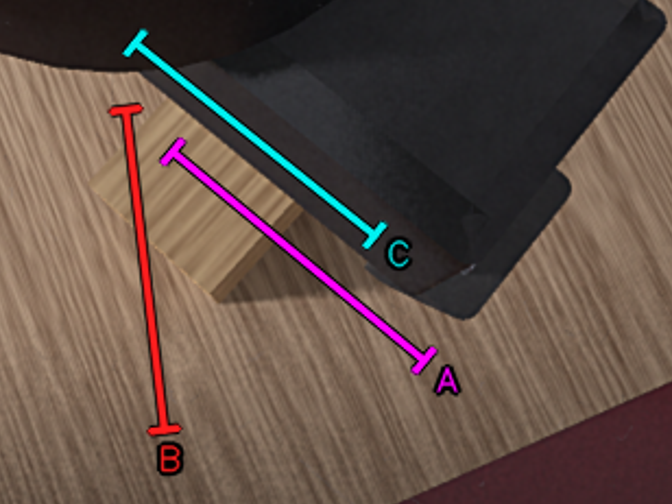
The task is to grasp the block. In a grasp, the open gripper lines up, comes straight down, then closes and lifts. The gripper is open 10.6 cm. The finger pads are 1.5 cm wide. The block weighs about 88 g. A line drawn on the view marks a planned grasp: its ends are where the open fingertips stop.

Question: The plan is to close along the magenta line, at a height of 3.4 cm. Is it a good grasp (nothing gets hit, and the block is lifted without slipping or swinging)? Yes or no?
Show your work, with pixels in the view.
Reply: Open fingertips: [172, 151] and [424, 360]
Way in: a finger hits the block at [179, 126].
Answer: No
